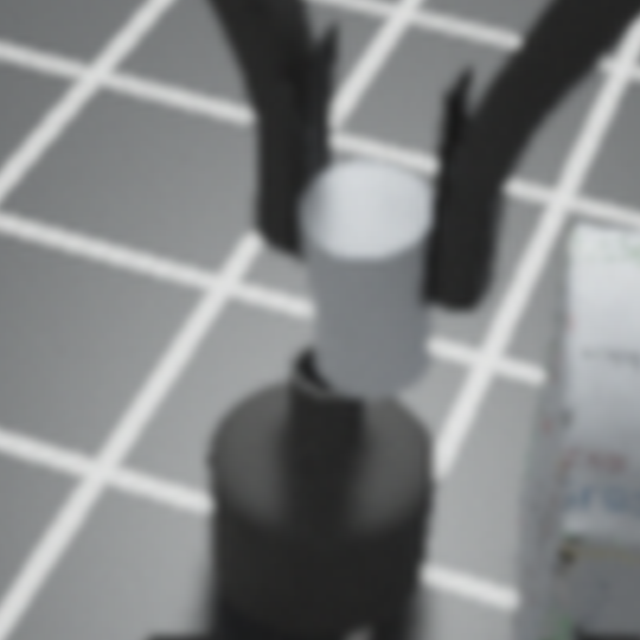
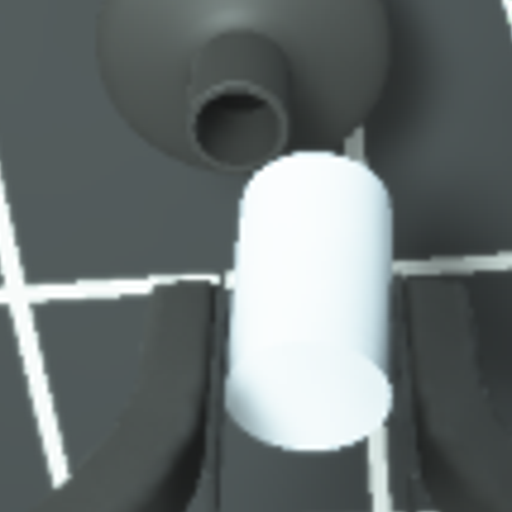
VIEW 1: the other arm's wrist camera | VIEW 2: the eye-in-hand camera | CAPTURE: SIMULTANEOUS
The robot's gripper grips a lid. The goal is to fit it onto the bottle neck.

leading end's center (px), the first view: [374, 354]
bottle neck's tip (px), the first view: [327, 367]
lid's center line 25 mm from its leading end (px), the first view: [367, 229]
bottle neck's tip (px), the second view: [237, 129]
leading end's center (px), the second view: [316, 208]
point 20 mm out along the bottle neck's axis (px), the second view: [231, 223]
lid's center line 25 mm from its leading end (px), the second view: [308, 370]
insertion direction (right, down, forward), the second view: [0.00, -0.56, 0.83]
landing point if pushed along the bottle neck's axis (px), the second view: [315, 161]
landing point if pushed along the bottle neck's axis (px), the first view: [370, 405]

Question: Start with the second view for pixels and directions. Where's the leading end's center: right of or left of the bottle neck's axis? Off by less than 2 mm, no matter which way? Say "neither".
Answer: right

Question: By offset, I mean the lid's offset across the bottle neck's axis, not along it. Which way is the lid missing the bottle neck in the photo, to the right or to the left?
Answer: It's missing it to the right.

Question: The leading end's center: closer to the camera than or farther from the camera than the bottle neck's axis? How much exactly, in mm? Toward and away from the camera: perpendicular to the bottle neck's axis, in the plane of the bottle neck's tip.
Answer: farther, 4 mm

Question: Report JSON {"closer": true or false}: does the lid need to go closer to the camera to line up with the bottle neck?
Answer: {"closer": true}

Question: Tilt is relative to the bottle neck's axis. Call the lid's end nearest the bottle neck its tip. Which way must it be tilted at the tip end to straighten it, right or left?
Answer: left

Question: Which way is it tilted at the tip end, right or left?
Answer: right

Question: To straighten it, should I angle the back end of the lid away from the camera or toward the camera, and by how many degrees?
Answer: Toward the camera, 8.7 degrees

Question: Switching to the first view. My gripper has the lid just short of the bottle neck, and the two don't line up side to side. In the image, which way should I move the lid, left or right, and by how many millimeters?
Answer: Left, 7 mm

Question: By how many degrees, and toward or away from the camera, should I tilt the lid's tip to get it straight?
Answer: 7.2 degrees, toward the camera.

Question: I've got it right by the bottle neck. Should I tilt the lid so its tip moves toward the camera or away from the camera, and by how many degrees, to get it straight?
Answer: Tip toward the camera, 7.2°
